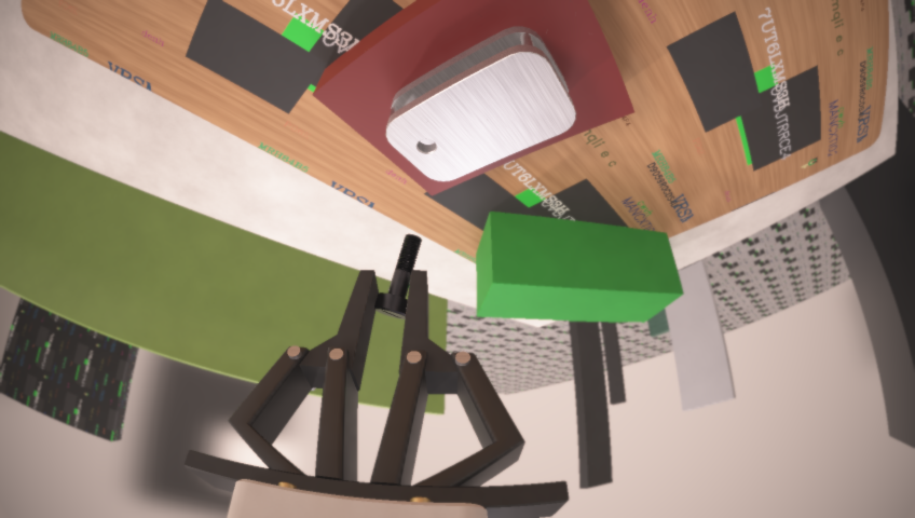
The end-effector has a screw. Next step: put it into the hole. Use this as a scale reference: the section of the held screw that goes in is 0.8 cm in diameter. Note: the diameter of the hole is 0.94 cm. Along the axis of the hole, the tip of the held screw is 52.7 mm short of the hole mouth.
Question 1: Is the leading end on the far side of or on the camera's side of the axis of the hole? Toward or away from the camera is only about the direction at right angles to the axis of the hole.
Far side
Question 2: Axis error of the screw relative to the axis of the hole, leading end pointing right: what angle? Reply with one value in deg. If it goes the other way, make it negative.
+11
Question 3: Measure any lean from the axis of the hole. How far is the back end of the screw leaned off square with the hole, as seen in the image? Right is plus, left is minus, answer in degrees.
-11°
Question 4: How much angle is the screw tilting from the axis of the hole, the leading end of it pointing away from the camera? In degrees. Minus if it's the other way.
-12
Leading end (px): (413, 237)
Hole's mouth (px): (426, 146)
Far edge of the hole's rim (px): (426, 153)
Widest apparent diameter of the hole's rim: 19 px
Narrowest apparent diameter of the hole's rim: 13 px
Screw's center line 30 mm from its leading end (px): (394, 304)
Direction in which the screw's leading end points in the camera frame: [0.23, -0.92, 0.33]
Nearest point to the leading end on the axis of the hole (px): (418, 232)
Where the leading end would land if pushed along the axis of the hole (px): (422, 152)
